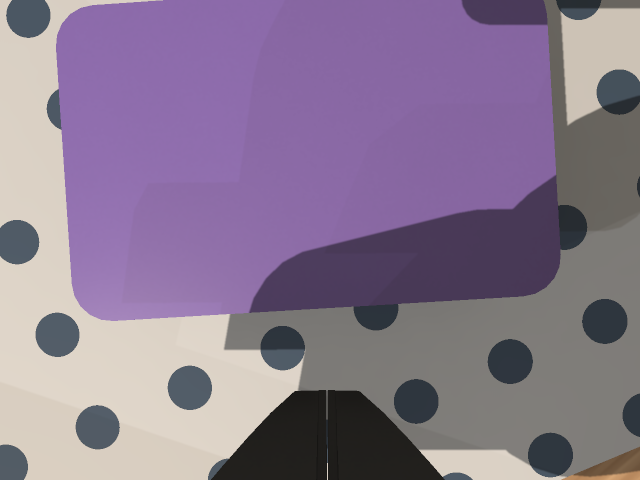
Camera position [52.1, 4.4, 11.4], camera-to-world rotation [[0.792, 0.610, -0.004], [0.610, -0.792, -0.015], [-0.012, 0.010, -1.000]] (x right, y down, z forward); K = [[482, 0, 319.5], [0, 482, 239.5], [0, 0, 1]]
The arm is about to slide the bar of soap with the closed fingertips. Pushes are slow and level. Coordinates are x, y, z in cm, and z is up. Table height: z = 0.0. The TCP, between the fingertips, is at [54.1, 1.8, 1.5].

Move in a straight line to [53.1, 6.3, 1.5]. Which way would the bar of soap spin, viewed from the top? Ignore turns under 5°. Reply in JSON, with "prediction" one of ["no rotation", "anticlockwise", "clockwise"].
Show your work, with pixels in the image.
The push goes from [326, 397] to [419, 192].
In the image, it goes mostly up.
The center of mass is at [309, 161].
The push's line passes right of the center of mass.
Pushing up, right of the center of mass, turns it counterclockwise.
Answer: {"prediction": "anticlockwise"}
